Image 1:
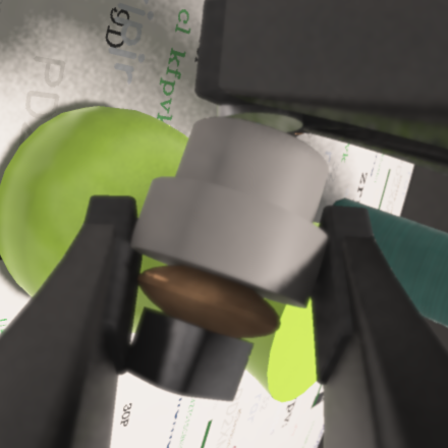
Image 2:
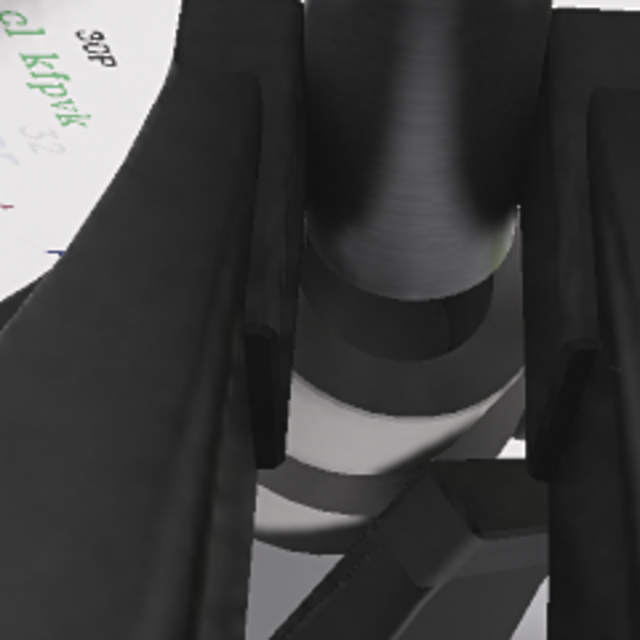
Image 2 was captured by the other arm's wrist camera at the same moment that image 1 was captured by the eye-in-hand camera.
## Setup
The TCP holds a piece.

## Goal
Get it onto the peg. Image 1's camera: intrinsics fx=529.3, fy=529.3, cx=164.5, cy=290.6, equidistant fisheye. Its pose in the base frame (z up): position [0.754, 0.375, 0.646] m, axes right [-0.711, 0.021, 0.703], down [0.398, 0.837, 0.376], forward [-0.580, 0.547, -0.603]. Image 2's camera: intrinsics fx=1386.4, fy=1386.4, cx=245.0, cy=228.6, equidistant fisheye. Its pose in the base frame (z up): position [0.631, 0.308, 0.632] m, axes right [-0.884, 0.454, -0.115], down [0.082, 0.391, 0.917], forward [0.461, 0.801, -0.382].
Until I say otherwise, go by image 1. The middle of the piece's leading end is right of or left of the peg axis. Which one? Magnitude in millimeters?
right, 0.3 mm
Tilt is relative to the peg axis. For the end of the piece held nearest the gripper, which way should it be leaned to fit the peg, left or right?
right
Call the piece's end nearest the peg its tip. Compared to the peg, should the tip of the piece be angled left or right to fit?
Left.
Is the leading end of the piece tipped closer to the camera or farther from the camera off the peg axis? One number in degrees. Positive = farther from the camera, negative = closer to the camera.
8
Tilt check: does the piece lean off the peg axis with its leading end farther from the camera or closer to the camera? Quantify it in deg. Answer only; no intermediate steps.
farther, 8 deg
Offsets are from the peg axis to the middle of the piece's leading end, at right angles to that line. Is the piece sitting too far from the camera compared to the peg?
No
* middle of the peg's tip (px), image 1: (259, 123)
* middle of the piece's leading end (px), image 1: (260, 148)
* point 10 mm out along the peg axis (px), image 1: (258, 173)
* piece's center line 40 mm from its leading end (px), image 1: (193, 347)
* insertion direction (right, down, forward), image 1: [0.04, -1.00, -0.08]
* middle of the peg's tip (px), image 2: (410, 216)
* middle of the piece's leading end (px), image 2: (395, 265)
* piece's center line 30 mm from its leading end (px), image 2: (308, 398)
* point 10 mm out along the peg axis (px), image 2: (403, 292)
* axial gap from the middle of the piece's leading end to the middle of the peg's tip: 5.3 mm
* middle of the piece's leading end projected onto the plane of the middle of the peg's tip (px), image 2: (399, 224)
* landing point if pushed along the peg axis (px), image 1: (261, 122)
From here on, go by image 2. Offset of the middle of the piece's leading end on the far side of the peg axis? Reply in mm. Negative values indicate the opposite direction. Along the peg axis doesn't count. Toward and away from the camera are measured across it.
-0.9
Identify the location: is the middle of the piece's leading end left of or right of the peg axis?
left
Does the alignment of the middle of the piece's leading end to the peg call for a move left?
no
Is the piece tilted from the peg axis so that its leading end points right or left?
right
